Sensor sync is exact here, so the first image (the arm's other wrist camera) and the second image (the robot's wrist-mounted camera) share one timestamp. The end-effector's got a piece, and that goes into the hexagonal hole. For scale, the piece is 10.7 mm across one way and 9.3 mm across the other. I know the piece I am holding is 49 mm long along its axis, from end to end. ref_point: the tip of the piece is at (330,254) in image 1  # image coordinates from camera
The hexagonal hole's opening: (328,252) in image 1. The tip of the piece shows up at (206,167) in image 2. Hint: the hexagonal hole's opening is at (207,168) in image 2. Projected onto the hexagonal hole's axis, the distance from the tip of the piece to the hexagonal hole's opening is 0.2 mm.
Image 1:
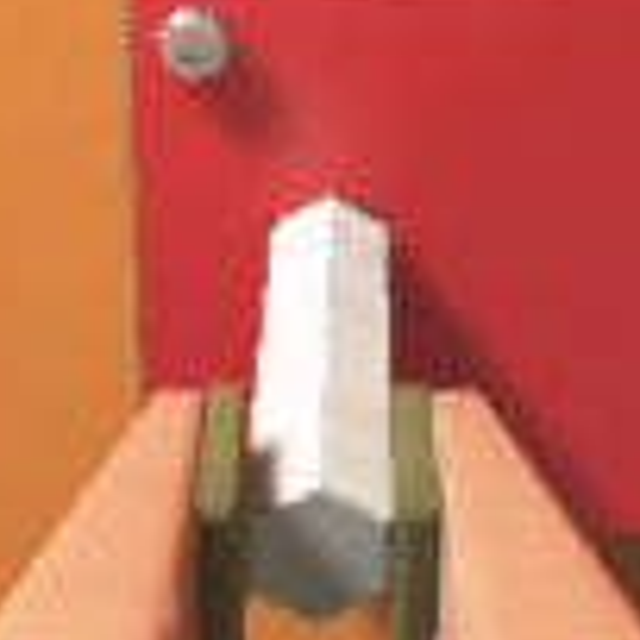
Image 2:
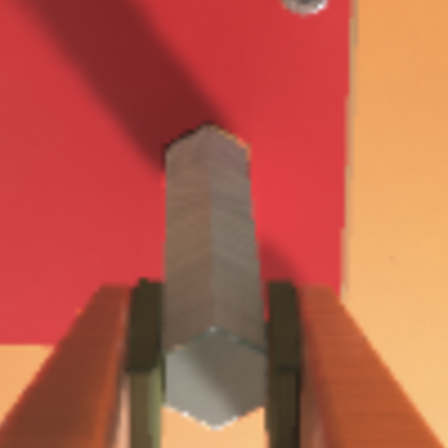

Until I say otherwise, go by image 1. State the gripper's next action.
It's lined up and straight, so push it straight in.
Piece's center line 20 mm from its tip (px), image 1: (326,356)
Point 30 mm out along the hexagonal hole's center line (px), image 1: (326,414)
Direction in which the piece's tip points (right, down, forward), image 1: [0.04, -0.30, 0.95]
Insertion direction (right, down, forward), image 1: [0.03, -0.30, 0.95]
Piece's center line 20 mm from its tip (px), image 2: (209,239)
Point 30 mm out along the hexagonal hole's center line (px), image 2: (209,281)
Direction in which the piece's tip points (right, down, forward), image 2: [0.00, -0.30, 0.95]
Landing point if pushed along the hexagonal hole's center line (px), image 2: (206,167)
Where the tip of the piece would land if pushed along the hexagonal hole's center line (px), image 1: (330,253)
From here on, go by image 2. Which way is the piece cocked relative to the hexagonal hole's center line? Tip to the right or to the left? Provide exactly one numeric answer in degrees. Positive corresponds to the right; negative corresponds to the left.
-1
